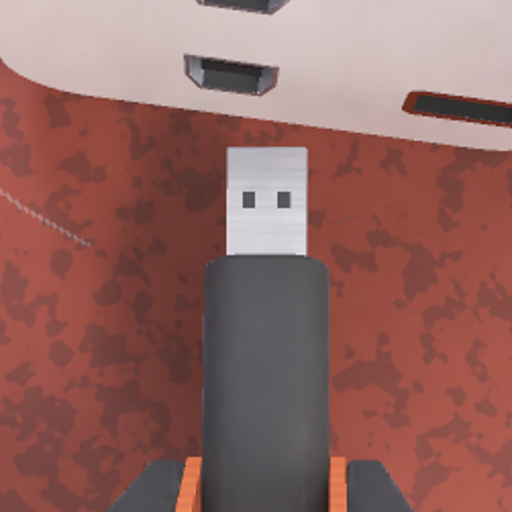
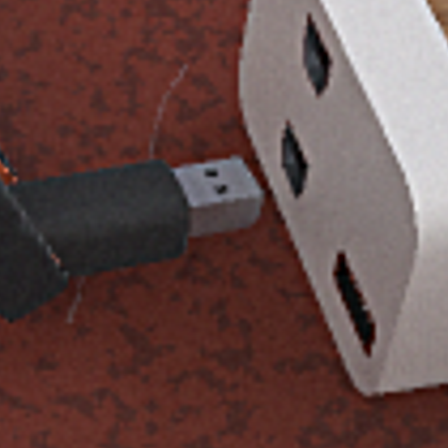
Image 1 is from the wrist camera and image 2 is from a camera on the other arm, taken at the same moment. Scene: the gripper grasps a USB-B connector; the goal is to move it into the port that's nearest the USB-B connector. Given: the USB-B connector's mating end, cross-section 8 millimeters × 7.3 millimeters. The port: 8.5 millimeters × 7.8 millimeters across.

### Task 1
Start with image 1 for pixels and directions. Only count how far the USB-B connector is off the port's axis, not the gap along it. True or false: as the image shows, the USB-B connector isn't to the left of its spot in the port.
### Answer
True
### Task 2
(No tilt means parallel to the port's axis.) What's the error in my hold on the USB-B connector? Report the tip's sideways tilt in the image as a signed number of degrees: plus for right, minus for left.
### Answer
-6°
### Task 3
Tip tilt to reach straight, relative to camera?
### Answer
4° toward the camera.
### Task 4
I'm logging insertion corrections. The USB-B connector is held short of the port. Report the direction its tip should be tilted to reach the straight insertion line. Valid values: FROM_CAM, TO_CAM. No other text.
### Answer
TO_CAM
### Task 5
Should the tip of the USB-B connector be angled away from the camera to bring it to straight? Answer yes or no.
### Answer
no
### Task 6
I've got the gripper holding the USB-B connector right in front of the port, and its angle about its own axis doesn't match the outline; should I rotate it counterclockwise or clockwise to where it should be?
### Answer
Rotate it 6° clockwise.
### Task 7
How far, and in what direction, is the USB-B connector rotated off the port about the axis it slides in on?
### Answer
6 degrees counterclockwise
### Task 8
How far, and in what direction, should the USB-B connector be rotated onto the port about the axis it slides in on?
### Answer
6 degrees clockwise
